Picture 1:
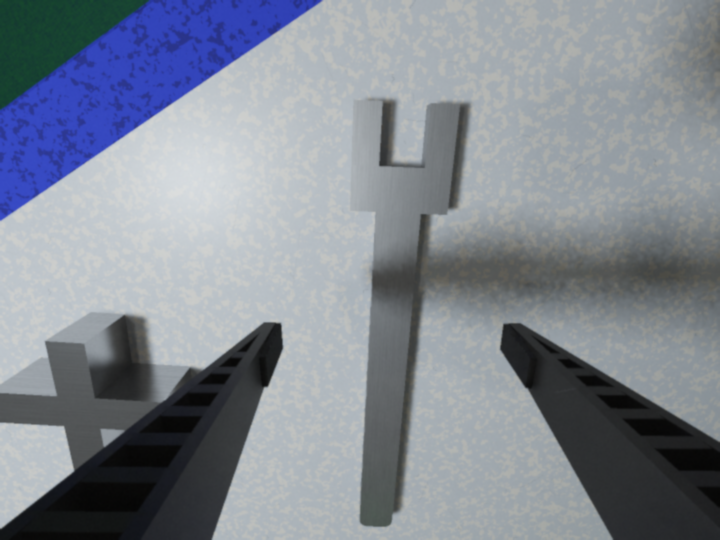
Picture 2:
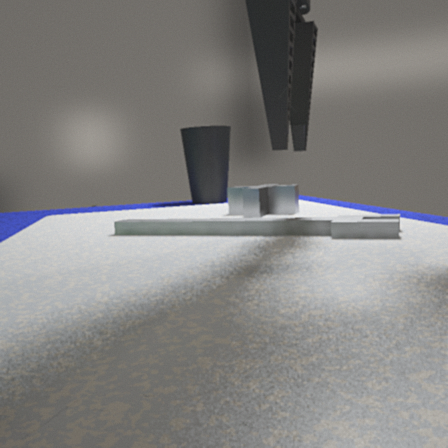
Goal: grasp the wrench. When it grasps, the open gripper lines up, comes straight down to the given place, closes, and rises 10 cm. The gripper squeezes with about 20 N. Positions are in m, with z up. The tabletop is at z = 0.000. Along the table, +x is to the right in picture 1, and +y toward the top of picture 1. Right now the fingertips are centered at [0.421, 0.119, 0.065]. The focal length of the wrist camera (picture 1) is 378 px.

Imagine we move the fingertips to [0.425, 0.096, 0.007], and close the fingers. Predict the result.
It's held firmly, and lifts cleanly.

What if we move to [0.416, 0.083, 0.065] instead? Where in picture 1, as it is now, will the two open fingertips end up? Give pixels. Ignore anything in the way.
[276, 419] and [476, 420]

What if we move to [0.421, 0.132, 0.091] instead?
[260, 339] and [538, 341]
